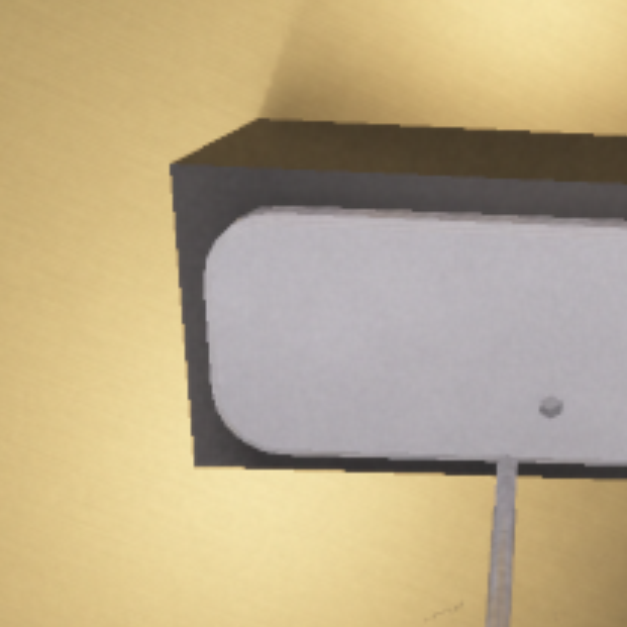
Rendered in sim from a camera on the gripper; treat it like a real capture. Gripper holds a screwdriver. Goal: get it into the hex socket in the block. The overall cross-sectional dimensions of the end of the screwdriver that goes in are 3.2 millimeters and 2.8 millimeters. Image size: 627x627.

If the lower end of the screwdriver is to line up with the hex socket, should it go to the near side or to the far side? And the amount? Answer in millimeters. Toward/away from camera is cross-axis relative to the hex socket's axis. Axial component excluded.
Near side, 7.4 mm
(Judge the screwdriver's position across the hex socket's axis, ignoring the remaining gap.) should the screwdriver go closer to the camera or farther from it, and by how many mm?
closer to the camera, 7.4 mm
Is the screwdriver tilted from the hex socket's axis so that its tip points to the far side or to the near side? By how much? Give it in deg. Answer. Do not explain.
Near side, 19°
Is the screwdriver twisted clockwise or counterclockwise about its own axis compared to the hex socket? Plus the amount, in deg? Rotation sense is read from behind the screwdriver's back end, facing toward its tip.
Unclear from this view: probably between 19° clockwise and 14° counterclockwise. I'd look again from closer, or from another side.
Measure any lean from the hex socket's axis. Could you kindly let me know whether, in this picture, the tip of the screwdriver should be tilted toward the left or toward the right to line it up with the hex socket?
The tip should be tilted toward the left.
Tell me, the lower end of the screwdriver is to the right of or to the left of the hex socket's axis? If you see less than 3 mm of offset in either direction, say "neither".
Left
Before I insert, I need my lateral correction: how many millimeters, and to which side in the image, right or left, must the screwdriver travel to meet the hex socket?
6.8 mm, right
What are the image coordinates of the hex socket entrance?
(551, 407)
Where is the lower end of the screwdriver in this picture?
(507, 461)
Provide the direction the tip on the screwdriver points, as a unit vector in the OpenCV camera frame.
[0.03, -0.68, 0.73]
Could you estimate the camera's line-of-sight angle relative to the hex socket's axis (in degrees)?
20°
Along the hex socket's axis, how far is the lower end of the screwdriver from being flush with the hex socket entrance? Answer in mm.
0.6 mm
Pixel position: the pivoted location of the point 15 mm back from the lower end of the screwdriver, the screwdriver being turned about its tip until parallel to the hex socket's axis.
(509, 506)
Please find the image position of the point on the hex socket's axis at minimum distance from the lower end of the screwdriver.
(551, 408)
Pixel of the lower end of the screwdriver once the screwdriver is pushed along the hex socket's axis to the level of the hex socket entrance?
(507, 460)
